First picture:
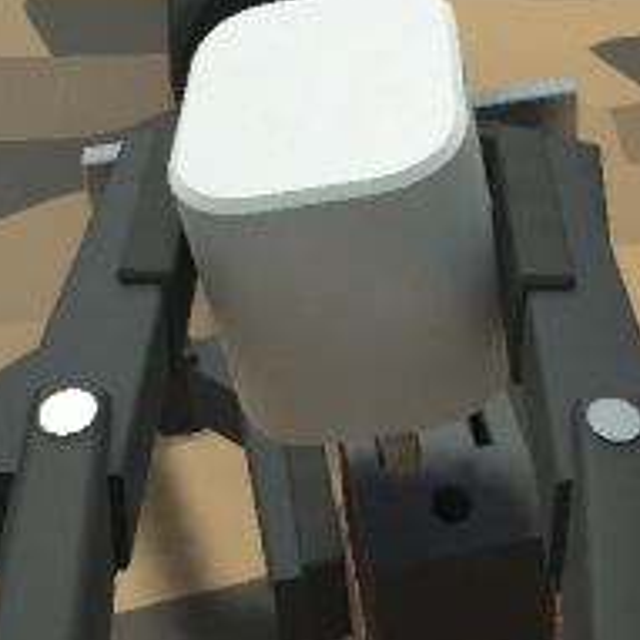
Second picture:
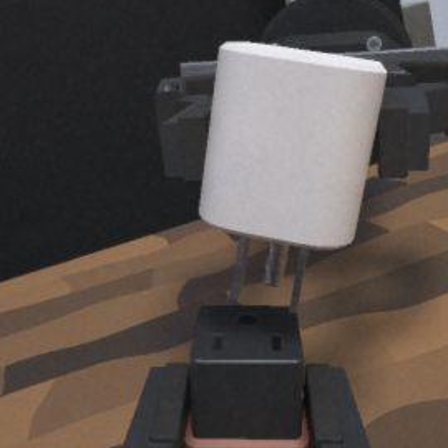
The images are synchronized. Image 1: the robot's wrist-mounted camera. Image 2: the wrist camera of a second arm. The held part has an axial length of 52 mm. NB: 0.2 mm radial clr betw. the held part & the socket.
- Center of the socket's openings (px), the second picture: (247, 330)
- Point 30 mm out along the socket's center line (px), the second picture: (247, 203)

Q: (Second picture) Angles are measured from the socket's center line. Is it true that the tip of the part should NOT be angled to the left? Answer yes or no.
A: yes
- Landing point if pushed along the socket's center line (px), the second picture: (267, 330)
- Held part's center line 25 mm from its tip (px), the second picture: (286, 184)
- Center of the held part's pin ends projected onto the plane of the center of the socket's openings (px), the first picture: (405, 471)
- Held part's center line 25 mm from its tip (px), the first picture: (365, 268)

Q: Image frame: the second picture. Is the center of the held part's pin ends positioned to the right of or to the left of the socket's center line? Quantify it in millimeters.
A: 4.7 mm right

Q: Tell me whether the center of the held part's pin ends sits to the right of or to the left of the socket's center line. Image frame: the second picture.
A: Right
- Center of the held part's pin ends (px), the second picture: (268, 292)

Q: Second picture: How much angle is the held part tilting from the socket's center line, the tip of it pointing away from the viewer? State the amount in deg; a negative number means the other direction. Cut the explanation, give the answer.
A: -0.5
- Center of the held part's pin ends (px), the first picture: (402, 417)

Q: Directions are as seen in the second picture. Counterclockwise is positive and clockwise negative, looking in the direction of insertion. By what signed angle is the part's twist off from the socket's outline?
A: -10.2°
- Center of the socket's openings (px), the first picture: (440, 464)
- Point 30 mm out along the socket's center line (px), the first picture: (433, 282)

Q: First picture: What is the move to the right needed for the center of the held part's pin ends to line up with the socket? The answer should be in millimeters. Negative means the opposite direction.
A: +4.6

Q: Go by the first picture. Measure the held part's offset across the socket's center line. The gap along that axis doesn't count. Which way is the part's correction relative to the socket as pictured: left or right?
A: Right
